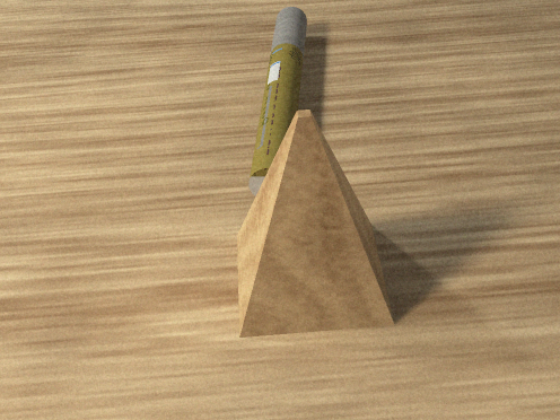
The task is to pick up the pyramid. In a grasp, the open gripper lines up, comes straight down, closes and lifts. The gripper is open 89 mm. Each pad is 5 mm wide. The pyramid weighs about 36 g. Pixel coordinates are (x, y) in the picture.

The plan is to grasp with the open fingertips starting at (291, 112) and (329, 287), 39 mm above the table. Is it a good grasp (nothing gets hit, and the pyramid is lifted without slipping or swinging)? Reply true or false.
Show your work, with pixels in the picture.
Way in: clear.
The fingers overlap it by 27 mm from their tips.
Width at the pads: 22 mm
Once gripped, the pads press on it about 20° from head-on.
Weight: about 36 g
Center of mass: (308, 238), 1 mm horizontally from the middle of where it's gripped
The pads can hold that.
Answer: true
